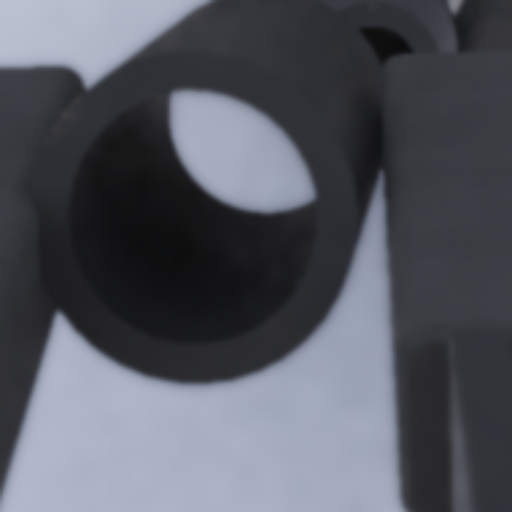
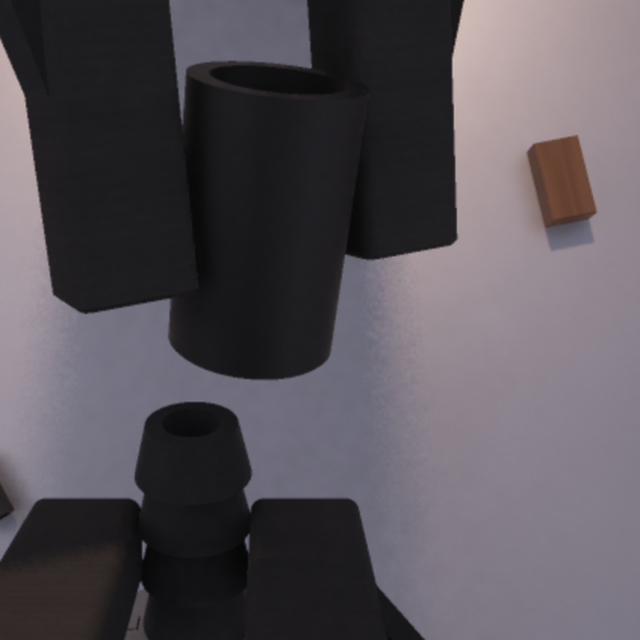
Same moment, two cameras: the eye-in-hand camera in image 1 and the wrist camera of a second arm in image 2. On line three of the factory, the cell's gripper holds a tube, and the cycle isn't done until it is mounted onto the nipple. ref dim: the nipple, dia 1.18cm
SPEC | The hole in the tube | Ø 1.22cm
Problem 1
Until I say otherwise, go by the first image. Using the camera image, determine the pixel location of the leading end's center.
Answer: [265, 114]

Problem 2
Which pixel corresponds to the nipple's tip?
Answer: [373, 69]

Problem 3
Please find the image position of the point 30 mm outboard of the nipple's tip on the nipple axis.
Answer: [373, 221]

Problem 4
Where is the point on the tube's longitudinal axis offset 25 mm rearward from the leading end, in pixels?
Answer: [194, 213]

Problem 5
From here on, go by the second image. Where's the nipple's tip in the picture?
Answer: [191, 422]

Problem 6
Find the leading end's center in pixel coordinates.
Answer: [249, 342]

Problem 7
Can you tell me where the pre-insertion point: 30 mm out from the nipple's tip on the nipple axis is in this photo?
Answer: [181, 112]

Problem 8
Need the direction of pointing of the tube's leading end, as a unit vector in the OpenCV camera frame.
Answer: [-0.10, 0.90, 0.42]

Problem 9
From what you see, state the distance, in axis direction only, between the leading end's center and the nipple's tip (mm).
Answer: 7 mm

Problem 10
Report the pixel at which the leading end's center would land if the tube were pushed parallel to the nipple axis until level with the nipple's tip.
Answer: [250, 403]

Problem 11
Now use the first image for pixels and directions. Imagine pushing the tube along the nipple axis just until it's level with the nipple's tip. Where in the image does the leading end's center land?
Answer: [271, 86]

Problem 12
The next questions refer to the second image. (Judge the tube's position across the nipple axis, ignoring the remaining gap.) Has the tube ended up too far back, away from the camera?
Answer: Yes

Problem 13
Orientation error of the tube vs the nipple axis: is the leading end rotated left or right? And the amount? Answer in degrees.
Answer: Left, 5.8°

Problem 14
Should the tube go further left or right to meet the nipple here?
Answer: left

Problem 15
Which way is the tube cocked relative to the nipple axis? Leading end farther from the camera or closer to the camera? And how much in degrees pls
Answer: Farther, 2.8°

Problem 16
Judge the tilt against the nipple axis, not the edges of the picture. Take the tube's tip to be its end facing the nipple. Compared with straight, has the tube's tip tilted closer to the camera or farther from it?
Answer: Farther from the camera.
